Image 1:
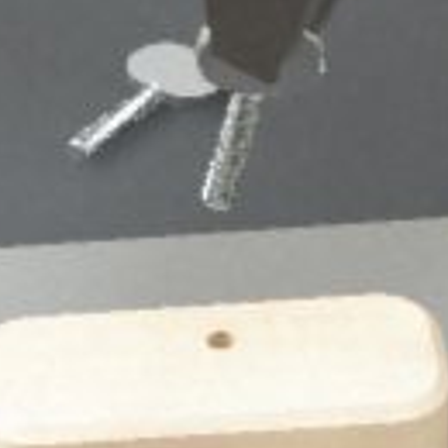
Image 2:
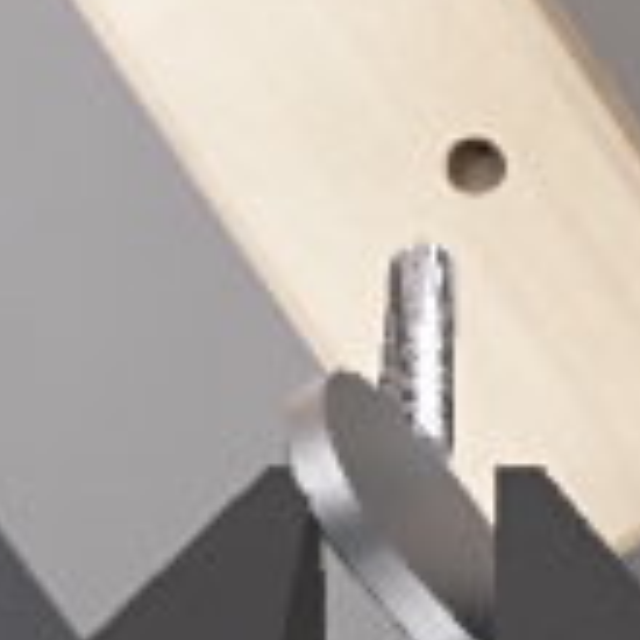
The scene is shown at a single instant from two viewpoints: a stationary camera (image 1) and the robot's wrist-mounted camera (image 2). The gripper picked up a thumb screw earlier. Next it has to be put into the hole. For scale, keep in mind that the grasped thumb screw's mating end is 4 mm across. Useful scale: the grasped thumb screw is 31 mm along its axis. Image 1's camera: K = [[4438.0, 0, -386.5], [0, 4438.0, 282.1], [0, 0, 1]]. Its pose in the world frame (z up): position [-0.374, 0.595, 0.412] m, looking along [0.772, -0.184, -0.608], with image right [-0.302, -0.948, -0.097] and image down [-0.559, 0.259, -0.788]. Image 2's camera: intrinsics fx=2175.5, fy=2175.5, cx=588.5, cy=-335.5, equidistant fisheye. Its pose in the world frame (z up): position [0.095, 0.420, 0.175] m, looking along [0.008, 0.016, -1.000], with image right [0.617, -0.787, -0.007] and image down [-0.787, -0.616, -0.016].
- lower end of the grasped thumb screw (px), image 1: (217, 199)
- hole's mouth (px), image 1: (220, 340)
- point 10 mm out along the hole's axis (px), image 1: (219, 282)
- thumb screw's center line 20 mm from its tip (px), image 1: (250, 85)
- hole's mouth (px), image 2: (475, 166)
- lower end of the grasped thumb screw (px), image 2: (423, 271)
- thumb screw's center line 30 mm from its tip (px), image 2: (404, 585)
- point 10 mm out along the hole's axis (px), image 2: (466, 199)
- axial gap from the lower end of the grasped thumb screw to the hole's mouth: 25.3 mm
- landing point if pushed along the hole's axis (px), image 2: (453, 175)
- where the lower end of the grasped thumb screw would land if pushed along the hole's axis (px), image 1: (219, 347)
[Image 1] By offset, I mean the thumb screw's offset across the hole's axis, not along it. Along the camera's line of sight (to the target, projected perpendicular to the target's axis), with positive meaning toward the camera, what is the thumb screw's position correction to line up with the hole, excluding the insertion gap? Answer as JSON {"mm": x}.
{"mm": -1.6}
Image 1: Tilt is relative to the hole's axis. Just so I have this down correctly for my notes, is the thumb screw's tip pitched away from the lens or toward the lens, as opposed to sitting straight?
Away
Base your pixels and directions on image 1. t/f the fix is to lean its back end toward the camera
false
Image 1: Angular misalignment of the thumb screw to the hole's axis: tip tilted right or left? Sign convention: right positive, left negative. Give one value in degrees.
-13
